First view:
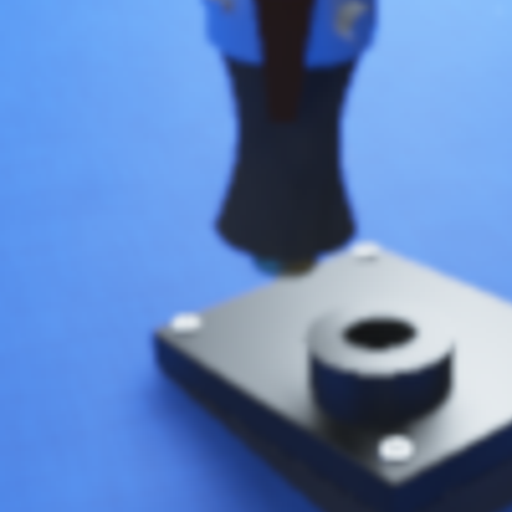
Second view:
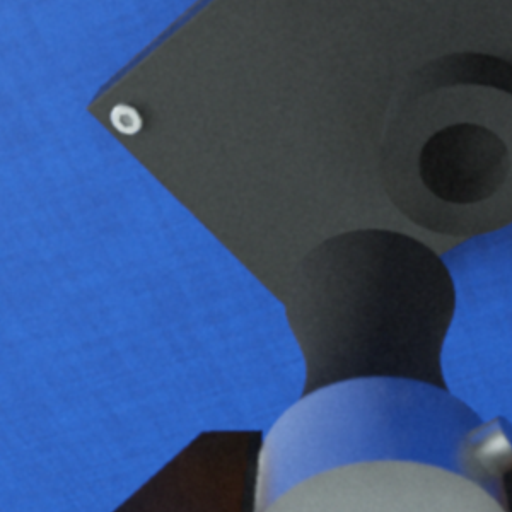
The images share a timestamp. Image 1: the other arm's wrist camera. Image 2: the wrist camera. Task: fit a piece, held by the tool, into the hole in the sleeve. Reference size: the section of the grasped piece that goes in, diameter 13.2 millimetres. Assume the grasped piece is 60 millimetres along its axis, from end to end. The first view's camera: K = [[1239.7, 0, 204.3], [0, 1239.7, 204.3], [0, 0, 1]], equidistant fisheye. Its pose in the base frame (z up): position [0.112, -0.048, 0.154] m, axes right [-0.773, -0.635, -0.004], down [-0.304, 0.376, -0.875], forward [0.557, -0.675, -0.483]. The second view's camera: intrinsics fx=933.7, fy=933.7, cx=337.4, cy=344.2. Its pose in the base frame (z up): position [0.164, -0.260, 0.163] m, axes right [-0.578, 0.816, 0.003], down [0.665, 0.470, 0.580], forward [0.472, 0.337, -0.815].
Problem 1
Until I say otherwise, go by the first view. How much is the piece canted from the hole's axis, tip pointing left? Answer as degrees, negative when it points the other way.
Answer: 5
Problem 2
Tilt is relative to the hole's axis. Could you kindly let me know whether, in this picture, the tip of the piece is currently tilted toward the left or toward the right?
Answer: The tip is tilted toward the left.
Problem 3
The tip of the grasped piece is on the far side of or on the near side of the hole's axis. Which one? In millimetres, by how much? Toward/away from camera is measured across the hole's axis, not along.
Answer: 14.1 mm to the far side
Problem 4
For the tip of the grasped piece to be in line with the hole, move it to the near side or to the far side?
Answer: near side
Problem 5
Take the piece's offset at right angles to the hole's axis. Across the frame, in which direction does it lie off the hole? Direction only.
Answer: left
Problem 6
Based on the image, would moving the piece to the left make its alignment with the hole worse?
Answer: Yes
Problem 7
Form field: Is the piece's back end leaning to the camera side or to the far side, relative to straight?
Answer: The back end leans 6° to the camera side.
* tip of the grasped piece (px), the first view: [285, 262]
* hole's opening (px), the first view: [380, 333]
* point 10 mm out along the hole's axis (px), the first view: [378, 283]
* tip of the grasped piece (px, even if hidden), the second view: [368, 278]
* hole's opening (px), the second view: [463, 164]
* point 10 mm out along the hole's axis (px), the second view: [463, 198]
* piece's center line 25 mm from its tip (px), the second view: [373, 370]
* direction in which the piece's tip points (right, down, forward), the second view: [0.00, -0.58, 0.81]
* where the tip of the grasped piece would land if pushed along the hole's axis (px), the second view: [372, 248]
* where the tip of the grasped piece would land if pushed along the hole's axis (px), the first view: [287, 302]
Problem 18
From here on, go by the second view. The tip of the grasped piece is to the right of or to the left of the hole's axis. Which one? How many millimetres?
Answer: 13.6 mm left
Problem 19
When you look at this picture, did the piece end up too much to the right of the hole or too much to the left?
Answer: left
